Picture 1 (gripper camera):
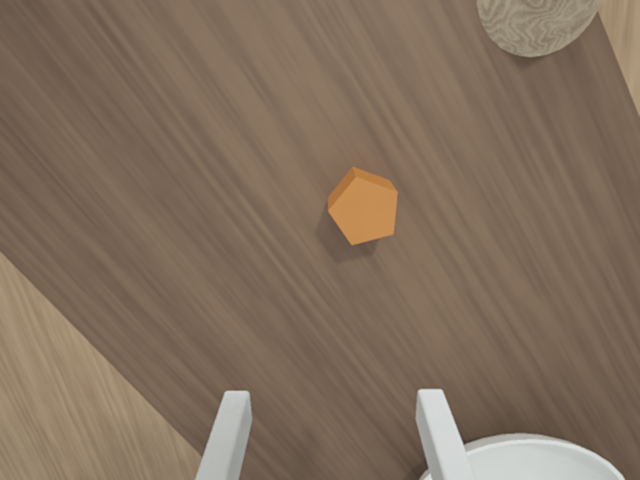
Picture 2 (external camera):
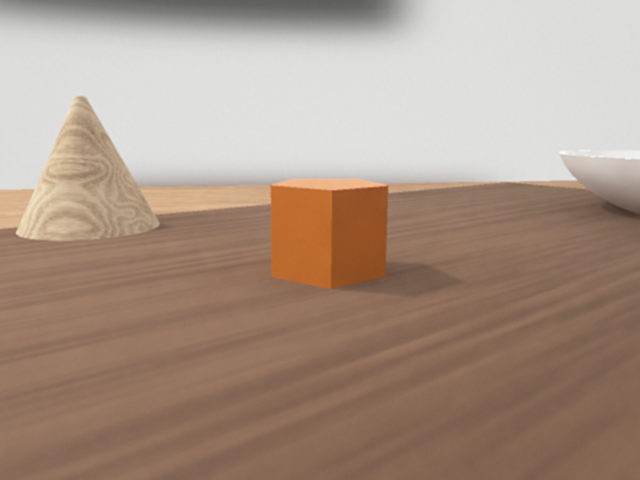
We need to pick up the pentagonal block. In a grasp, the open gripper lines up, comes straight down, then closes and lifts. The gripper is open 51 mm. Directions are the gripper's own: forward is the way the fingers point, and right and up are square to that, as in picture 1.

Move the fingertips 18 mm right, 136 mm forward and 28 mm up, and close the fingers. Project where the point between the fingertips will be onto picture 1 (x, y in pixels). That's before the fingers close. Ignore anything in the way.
[360, 203]

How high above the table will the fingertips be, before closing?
8 mm

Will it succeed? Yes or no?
Yes

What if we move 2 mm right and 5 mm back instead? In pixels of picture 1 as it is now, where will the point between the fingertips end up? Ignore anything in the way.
[340, 414]

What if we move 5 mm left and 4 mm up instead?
[316, 392]
